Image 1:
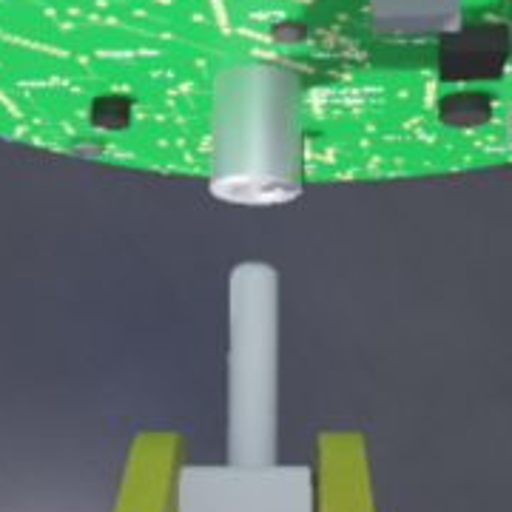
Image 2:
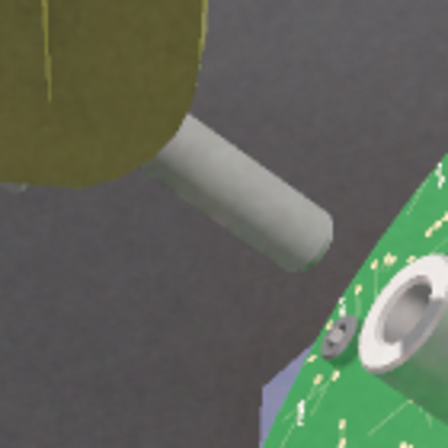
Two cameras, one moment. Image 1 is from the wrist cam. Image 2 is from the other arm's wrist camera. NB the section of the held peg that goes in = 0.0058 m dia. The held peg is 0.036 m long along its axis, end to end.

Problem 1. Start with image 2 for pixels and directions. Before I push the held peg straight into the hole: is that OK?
Yes. It's lined up and straight, so push it straight in.
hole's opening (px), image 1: (255, 191)
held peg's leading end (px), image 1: (254, 266)
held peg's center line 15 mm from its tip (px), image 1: (253, 389)
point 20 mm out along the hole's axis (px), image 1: (252, 349)
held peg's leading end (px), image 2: (316, 248)
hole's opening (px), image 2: (402, 310)
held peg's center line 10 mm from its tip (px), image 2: (223, 182)
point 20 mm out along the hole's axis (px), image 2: (220, 180)
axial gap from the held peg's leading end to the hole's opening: 9.7 mm
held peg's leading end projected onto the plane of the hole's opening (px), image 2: (403, 310)
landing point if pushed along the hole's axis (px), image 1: (255, 191)
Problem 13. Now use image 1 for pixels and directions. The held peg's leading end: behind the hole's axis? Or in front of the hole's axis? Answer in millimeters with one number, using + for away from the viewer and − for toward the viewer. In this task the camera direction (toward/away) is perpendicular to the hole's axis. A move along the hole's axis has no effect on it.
-0.1
